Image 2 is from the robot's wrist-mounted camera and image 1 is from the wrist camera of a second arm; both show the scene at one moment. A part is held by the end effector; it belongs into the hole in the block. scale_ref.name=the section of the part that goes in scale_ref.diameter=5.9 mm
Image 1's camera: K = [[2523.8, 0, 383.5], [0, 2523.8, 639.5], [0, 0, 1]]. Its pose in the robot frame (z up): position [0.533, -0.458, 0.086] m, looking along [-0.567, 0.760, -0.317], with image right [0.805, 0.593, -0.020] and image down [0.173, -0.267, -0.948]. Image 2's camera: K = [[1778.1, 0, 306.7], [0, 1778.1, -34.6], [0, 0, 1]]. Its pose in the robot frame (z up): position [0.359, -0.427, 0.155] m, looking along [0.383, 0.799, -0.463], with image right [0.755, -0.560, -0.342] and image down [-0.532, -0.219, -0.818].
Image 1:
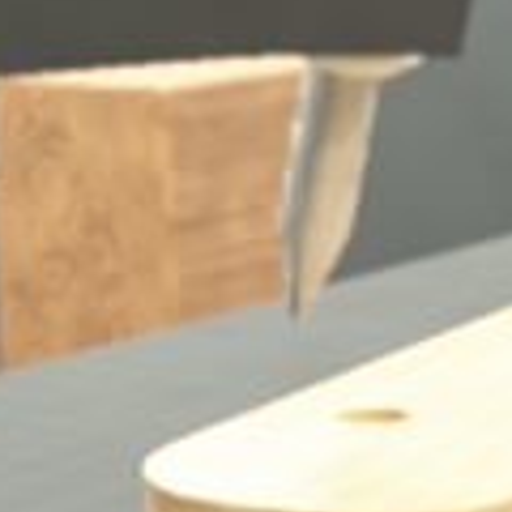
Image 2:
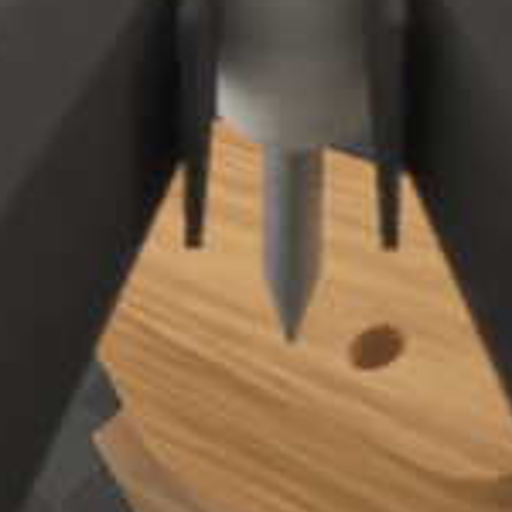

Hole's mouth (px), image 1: x=371, y=415
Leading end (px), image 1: x=296, y=318
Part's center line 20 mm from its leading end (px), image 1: x=338, y=96
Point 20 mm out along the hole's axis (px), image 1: x=366, y=169
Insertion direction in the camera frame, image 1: [0.02, 0.95, 0.32]
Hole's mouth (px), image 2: x=376, y=347
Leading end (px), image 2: x=291, y=342
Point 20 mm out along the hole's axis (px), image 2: x=308, y=196
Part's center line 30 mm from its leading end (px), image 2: x=292, y=66
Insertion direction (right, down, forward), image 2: [0.34, 0.82, 0.46]
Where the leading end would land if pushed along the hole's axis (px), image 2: x=316, y=394
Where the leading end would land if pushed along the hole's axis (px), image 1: x=299, y=403
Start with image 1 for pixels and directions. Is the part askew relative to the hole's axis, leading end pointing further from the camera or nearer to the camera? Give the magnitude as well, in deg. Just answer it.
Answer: Further, 18 degrees
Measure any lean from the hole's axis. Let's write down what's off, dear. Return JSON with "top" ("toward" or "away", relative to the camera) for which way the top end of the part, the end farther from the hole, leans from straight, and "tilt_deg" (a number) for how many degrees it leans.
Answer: {"top": "toward", "tilt_deg": 18}
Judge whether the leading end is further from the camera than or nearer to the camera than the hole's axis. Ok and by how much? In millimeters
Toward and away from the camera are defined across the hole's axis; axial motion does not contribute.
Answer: Further, 5.0 mm
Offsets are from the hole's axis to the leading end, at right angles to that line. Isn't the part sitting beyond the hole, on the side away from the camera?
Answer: Yes
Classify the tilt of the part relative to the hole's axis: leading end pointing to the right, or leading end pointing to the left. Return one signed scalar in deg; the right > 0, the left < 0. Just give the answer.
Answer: -11
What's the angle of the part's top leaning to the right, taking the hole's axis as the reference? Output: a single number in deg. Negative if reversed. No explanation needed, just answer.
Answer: +11
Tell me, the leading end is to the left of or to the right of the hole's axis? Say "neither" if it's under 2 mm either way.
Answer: Left
